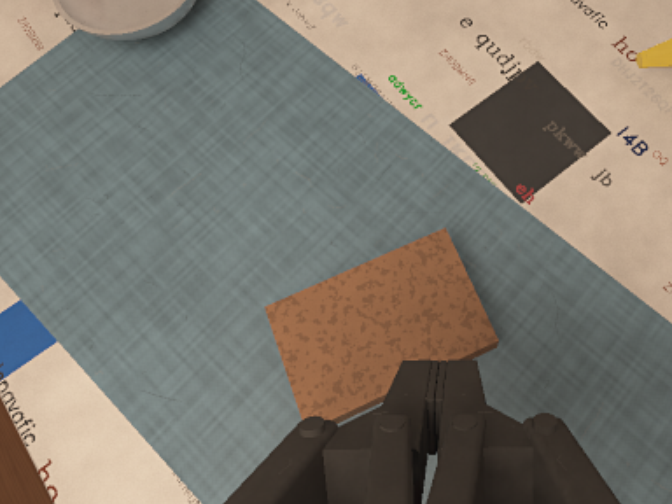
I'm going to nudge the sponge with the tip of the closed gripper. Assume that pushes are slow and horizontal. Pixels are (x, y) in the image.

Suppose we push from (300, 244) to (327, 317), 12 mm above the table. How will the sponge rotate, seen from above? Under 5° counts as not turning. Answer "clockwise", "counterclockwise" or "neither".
counterclockwise
